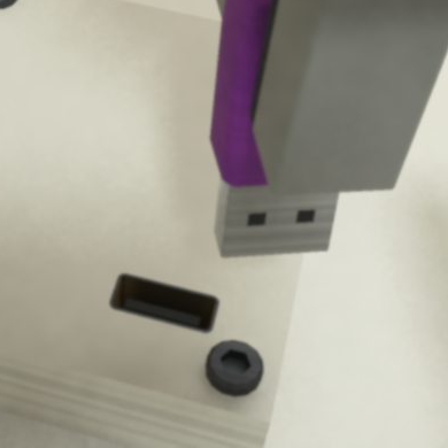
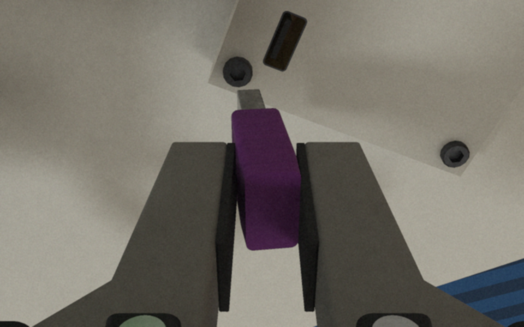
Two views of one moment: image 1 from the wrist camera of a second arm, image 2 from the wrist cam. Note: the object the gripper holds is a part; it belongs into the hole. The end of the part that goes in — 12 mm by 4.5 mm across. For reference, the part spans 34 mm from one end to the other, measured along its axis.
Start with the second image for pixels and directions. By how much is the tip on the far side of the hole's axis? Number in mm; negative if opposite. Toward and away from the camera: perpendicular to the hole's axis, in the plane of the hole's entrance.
8.6

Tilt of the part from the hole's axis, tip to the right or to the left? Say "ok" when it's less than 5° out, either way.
left

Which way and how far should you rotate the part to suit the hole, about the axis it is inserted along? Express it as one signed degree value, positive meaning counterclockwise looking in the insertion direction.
-22°
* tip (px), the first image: (270, 241)
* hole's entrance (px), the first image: (164, 302)
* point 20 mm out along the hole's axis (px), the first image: (179, 199)
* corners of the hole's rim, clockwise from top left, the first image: (121, 274), (217, 299), (209, 331), (111, 306)
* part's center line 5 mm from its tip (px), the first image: (275, 208)
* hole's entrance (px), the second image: (284, 42)
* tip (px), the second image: (248, 117)
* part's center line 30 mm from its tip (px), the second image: (269, 198)
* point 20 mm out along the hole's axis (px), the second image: (288, 73)
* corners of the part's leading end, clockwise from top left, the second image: (236, 89), (259, 88), (259, 143), (238, 144)
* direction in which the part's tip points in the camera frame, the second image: [-0.13, -0.49, 0.87]
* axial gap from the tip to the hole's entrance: 21.2 mm
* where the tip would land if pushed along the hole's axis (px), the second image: (250, 78)
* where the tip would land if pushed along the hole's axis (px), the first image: (244, 350)

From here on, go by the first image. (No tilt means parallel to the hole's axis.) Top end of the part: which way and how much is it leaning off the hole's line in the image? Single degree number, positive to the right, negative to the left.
-3°
